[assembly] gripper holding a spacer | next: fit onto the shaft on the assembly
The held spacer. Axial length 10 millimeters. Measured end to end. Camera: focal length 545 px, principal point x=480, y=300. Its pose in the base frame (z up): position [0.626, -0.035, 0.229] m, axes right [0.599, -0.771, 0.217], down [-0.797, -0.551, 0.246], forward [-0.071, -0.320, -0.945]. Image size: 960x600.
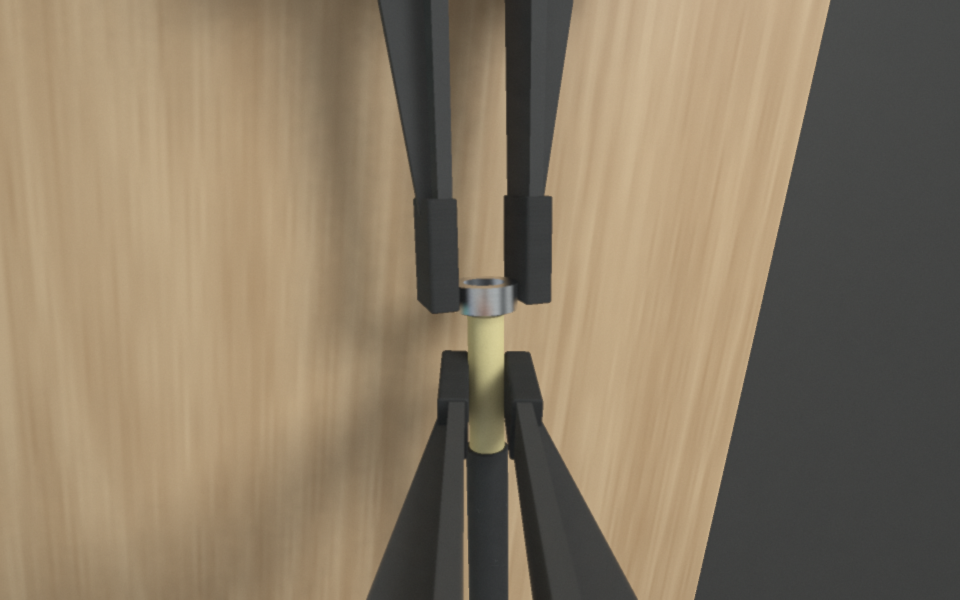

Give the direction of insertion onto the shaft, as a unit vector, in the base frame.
[-0.79, -0.62, 0.04]
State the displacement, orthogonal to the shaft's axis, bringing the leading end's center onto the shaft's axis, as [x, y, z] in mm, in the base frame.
[0.3, -0.3, -0.2]
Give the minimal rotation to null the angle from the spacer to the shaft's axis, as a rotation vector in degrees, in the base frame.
[0, 0, 0]
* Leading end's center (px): x=484, y=308
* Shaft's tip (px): x=485, y=313
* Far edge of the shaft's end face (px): x=485, y=309
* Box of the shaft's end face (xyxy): [467, 309, 503, 318]
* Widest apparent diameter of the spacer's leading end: 66 px
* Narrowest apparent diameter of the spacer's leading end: 15 px
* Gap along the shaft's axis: 2.0 mm
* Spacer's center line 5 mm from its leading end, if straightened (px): x=484, y=295
